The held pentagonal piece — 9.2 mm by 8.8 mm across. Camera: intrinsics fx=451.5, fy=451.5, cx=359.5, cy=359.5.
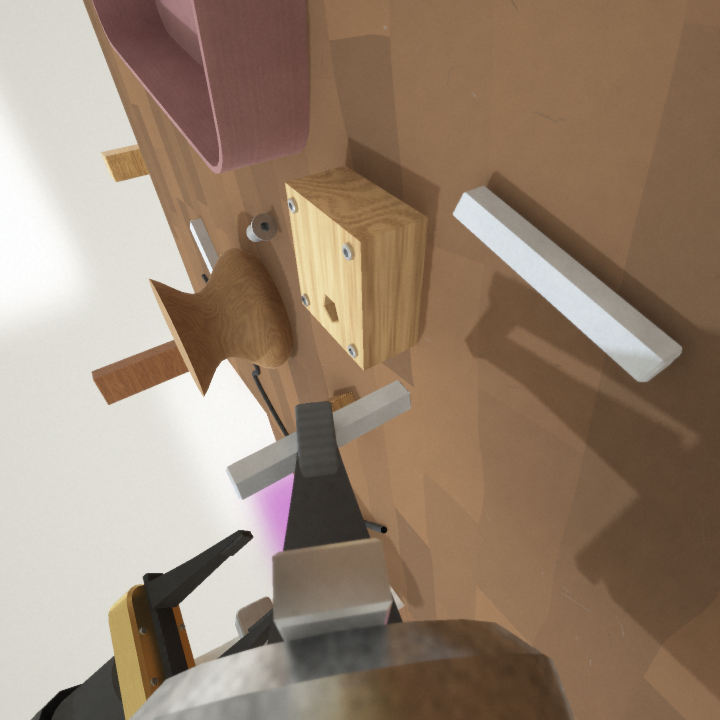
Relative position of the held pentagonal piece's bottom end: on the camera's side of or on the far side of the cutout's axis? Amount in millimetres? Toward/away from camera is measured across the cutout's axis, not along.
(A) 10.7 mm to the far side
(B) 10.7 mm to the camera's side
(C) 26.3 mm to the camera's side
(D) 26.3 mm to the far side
C
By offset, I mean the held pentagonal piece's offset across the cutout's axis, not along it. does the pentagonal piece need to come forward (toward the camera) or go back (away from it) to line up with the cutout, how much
back, 26.3 mm
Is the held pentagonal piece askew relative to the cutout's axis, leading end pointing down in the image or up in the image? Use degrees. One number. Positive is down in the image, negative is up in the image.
0
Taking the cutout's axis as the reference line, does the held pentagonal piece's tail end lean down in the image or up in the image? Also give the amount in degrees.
0°
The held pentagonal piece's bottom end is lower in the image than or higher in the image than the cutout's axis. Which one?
lower
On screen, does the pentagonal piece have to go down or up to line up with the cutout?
Up
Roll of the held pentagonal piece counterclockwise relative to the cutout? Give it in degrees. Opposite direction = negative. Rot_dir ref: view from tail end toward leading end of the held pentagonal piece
-3
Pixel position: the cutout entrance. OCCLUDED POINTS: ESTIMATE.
[330, 309]
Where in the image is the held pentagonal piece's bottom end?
[403, 393]
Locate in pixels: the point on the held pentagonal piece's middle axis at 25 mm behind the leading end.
[330, 432]
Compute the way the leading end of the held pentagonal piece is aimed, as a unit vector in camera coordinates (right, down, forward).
[0.84, -0.39, 0.38]
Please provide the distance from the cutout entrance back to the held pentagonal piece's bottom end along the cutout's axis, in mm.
0.2
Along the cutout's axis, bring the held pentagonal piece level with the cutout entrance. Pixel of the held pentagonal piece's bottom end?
[404, 393]
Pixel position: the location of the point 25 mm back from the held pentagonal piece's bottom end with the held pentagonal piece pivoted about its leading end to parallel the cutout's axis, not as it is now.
[330, 432]
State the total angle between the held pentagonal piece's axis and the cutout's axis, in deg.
1
